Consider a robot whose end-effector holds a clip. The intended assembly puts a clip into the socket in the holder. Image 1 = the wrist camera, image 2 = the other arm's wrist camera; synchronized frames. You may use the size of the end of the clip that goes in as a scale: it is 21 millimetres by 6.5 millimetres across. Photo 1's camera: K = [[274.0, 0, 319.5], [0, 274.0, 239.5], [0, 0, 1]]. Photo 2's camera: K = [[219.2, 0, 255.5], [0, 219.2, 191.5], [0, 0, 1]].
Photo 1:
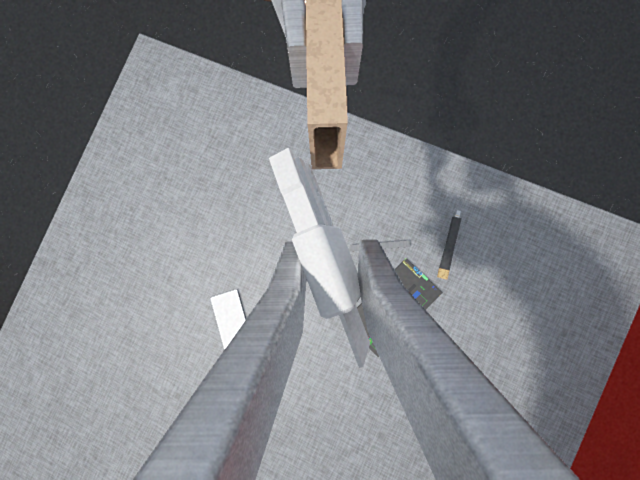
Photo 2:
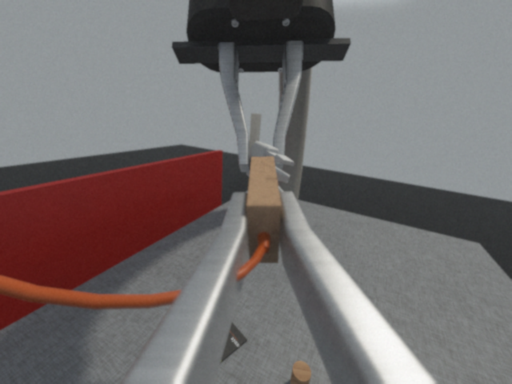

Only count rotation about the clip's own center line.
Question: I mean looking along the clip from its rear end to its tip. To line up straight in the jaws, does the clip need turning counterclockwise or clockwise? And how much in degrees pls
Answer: 17 degrees clockwise
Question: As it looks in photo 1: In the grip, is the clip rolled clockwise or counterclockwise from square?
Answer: Counterclockwise
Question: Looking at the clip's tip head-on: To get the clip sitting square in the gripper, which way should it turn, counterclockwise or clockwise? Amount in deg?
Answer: 17 degrees counterclockwise
